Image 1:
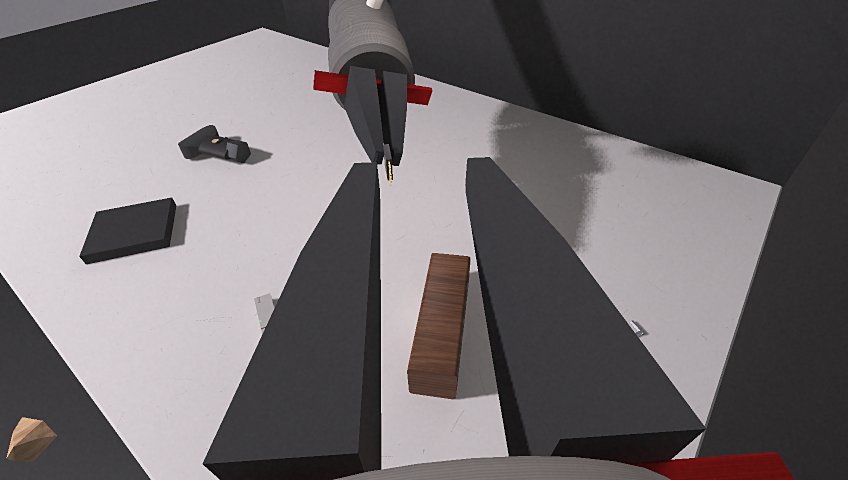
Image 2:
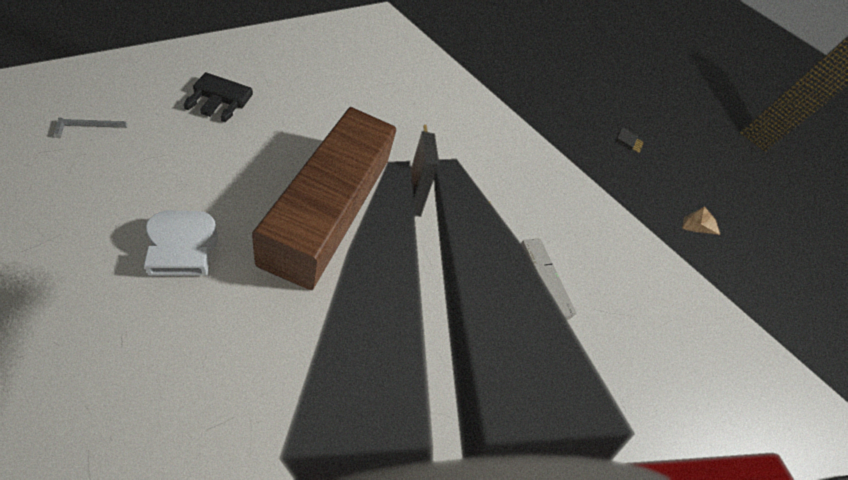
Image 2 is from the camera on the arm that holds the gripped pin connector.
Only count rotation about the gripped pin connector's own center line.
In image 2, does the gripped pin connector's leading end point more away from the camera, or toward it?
Away
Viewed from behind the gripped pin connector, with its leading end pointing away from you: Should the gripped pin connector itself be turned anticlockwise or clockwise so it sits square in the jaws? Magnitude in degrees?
Anticlockwise, 15°
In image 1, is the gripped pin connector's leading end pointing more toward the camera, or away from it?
Toward
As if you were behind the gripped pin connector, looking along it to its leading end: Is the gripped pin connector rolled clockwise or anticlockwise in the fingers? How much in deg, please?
Clockwise, 15°
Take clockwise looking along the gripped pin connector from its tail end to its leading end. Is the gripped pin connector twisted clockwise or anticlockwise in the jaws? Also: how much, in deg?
Clockwise, 15°
